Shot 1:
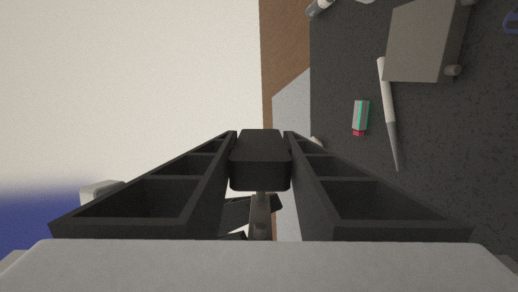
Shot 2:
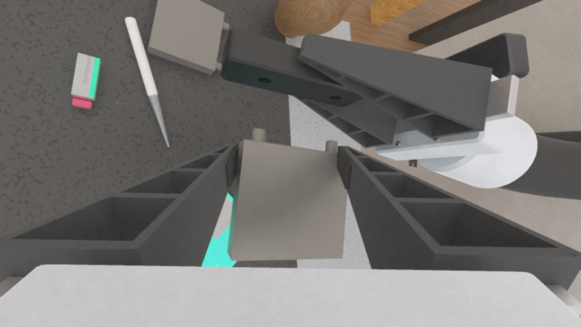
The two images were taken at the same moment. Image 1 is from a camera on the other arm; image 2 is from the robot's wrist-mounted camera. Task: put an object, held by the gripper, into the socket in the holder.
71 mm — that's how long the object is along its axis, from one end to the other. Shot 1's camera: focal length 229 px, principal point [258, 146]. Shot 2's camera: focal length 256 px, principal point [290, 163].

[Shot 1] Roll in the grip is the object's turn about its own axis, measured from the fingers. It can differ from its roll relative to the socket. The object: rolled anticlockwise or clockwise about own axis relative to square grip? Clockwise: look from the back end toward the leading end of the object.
Clockwise

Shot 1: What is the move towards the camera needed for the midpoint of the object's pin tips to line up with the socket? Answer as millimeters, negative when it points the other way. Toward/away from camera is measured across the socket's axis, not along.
0.0

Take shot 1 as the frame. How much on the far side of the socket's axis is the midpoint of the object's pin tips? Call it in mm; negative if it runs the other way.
0.0

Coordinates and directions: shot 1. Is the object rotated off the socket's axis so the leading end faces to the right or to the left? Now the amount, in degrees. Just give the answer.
0.1 degrees right

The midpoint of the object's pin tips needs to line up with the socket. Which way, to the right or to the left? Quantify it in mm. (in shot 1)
0.0 mm

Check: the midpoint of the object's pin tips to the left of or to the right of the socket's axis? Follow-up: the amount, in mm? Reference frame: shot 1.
0.0 mm
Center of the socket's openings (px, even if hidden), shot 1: [260, 165]
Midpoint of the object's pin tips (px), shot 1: [260, 205]
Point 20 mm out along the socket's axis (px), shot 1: [260, 193]
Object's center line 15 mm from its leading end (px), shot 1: [260, 224]
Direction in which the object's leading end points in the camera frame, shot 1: [0.01, -0.97, -0.25]
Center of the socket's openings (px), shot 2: [301, 89]
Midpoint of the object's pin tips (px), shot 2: [297, 135]
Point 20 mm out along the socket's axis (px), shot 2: [298, 121]
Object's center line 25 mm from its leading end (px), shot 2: [293, 177]
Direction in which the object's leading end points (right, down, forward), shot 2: [0.09, -0.99, 0.08]
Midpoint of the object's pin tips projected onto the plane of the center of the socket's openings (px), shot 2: [301, 89]
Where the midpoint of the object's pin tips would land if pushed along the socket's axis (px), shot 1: [260, 165]
